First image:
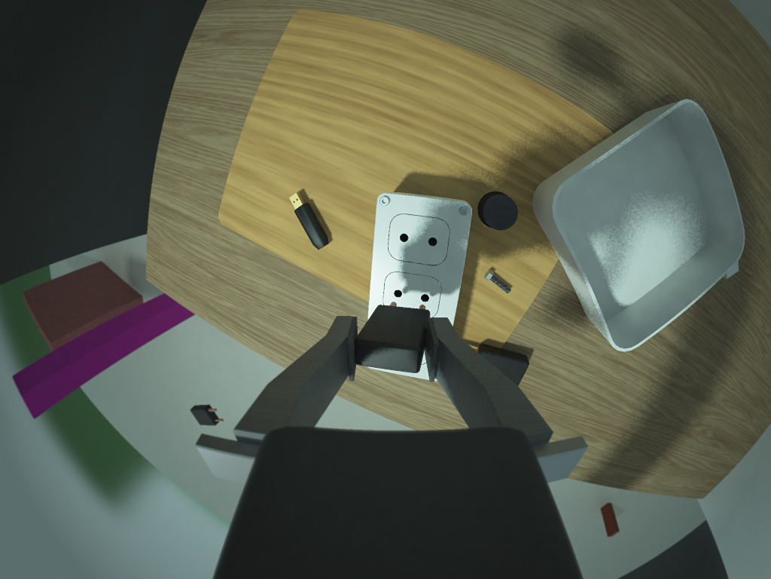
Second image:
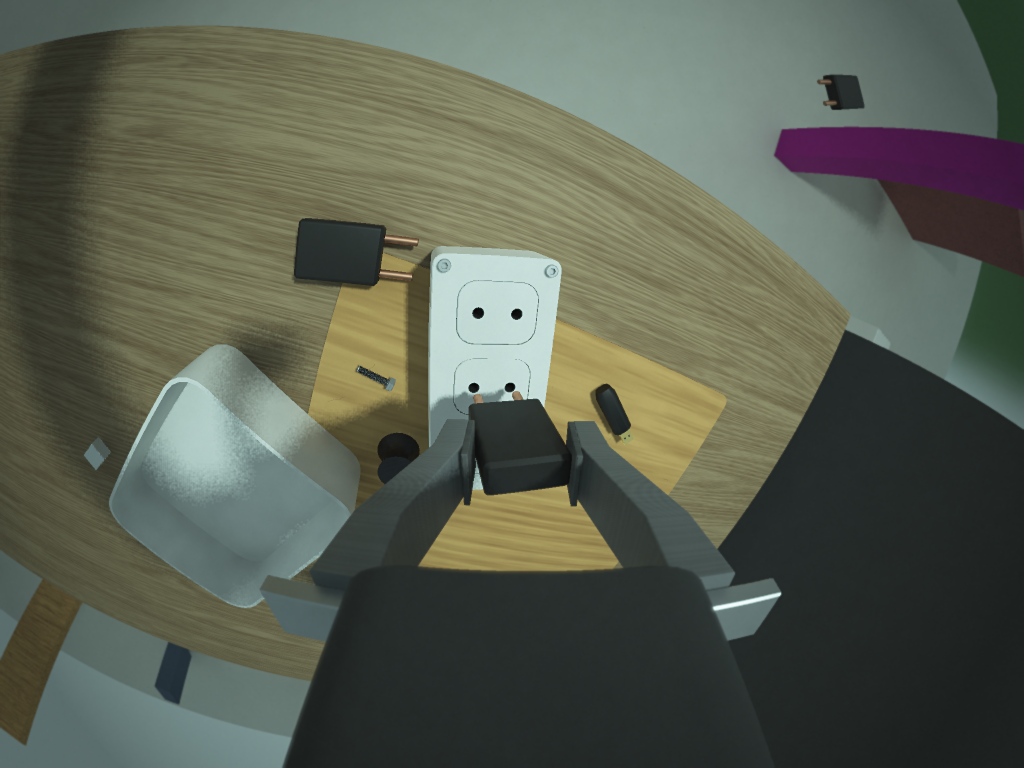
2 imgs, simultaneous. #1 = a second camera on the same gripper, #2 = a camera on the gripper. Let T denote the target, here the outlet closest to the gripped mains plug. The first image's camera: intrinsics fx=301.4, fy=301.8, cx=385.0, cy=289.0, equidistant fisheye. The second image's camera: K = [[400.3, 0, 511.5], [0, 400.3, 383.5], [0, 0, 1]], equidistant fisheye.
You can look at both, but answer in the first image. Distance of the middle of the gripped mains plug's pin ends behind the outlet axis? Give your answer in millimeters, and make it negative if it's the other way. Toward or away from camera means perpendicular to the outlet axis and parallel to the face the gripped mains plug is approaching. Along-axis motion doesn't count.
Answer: 2
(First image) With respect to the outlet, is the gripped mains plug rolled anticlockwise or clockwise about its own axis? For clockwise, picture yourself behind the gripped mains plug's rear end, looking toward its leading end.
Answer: anticlockwise
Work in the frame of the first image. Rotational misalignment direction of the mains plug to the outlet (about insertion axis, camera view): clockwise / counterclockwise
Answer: counterclockwise
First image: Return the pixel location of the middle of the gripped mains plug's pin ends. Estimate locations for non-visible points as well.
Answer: [408, 305]
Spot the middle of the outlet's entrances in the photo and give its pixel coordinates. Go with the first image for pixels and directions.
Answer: [411, 295]
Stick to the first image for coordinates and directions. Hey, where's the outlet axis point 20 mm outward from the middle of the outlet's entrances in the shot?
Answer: [406, 306]
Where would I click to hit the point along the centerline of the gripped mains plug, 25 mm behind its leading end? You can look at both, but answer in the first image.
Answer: [401, 322]
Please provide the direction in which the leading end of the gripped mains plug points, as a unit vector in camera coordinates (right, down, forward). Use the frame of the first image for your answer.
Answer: [0.22, -0.32, 0.92]
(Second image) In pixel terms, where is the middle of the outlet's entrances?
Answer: [492, 387]
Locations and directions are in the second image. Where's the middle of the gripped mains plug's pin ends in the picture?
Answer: [496, 395]
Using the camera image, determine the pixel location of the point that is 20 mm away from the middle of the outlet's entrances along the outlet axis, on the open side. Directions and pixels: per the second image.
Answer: [499, 405]
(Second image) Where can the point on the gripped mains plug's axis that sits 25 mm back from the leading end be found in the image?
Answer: [507, 421]
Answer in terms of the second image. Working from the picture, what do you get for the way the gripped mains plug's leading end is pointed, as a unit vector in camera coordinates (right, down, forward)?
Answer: [-0.21, -0.41, 0.89]
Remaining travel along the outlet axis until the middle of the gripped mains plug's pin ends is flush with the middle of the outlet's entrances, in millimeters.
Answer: 14 mm
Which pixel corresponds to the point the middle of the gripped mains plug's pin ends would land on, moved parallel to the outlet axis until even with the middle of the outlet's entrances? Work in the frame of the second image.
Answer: [492, 384]
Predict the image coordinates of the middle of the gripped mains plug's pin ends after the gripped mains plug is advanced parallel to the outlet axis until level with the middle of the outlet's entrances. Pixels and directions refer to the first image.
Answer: [411, 298]
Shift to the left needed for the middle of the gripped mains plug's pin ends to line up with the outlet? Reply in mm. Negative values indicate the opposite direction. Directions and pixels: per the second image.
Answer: 1
